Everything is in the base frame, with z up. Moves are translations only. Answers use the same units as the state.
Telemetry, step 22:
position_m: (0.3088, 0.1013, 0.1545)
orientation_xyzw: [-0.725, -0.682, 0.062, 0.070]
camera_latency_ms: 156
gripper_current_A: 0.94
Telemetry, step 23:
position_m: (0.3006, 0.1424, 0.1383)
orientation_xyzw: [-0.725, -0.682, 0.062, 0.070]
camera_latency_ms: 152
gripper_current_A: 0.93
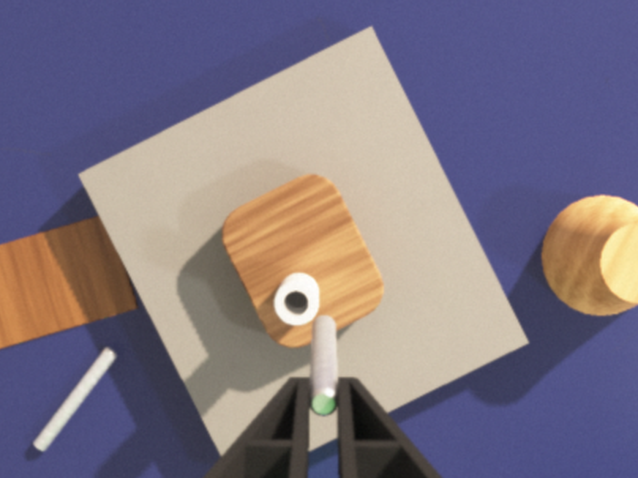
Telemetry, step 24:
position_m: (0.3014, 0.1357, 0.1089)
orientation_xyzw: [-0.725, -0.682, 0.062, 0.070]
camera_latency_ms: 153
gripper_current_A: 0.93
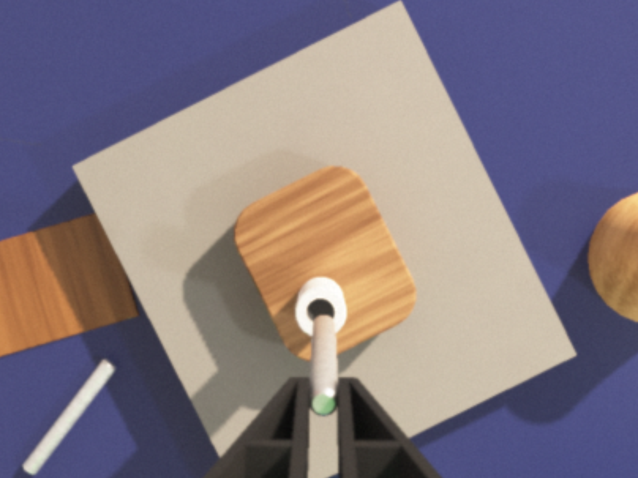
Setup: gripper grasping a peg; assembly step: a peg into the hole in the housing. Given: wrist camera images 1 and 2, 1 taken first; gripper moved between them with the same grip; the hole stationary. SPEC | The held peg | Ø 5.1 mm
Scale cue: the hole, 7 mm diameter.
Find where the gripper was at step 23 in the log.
(0.3006, 0.1424, 0.1383)
